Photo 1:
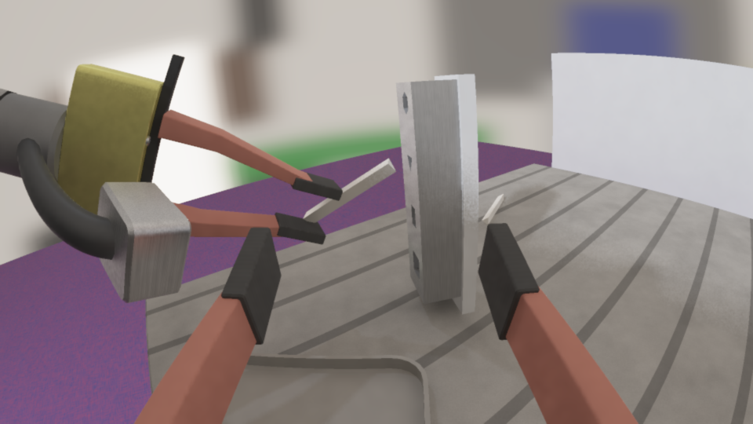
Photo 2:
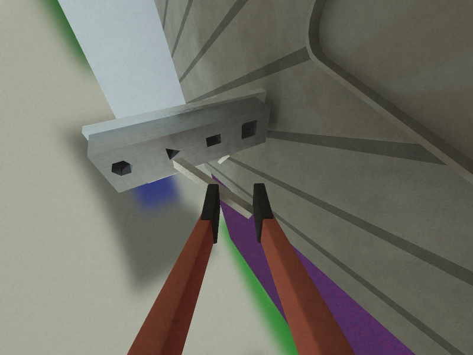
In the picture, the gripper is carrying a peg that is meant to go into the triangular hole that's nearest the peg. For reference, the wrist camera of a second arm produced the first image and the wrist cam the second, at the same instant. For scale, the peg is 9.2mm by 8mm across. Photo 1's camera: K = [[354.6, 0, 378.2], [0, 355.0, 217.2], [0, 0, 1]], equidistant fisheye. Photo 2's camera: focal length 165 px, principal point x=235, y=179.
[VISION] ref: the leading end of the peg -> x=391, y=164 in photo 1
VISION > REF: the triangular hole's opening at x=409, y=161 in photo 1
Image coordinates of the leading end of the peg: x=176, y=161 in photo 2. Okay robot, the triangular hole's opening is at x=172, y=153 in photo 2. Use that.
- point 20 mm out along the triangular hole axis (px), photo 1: x=376, y=165
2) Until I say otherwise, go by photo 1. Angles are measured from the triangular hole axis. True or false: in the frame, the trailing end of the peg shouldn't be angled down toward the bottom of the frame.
True
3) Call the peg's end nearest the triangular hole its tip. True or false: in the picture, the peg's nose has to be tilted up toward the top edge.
False
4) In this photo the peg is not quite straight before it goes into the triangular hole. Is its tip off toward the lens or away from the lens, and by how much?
Toward the lens, 24.2°
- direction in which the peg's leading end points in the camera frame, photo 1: [0.81, -0.48, -0.33]
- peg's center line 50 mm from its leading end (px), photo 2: x=233, y=200
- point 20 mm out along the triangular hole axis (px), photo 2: x=179, y=169
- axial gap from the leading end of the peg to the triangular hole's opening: 11 mm
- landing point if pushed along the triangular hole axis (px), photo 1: x=410, y=162
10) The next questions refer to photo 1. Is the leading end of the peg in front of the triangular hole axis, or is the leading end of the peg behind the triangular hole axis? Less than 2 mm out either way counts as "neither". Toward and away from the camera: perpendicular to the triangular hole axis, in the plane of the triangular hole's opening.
neither
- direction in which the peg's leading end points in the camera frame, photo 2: [-0.83, -0.55, 0.13]
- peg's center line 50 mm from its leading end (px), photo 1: x=325, y=206
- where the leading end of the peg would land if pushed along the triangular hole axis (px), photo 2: x=172, y=152
